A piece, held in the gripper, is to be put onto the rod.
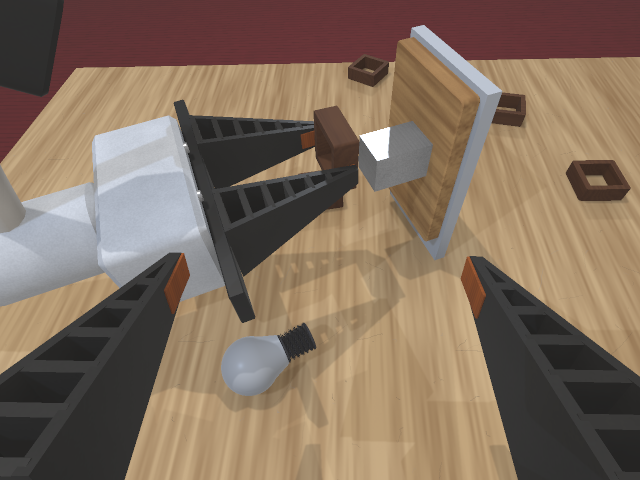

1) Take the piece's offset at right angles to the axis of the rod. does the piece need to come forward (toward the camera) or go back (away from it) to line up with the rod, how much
back, 10.8 mm

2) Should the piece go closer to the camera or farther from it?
Farther

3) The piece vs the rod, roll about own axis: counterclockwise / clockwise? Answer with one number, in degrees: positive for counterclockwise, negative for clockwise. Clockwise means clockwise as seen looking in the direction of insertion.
0.0

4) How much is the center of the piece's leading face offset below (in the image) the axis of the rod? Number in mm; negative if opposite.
-11.1

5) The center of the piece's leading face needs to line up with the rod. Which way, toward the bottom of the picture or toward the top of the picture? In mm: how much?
11.1 mm down

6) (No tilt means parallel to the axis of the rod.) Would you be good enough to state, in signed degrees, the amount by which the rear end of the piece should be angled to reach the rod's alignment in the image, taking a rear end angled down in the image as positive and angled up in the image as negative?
+2.2°

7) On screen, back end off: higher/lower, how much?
Higher, 2.2°

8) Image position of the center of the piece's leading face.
(346, 147)

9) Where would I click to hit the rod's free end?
(367, 164)

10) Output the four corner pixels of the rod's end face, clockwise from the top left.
(359, 135), (377, 161), (374, 191), (358, 166)

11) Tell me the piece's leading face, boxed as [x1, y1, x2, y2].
[336, 104, 359, 189]

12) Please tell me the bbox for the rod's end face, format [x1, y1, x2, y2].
[358, 135, 377, 191]

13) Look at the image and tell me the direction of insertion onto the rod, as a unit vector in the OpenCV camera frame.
[0.94, -0.30, 0.17]

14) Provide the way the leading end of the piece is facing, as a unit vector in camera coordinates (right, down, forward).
[0.95, -0.26, 0.17]

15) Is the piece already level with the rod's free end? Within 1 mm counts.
no

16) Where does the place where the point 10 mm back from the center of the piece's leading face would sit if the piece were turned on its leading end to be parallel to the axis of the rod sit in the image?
(328, 152)

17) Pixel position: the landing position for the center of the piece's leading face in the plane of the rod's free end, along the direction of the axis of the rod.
(368, 141)

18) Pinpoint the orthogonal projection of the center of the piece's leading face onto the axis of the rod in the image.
(346, 170)
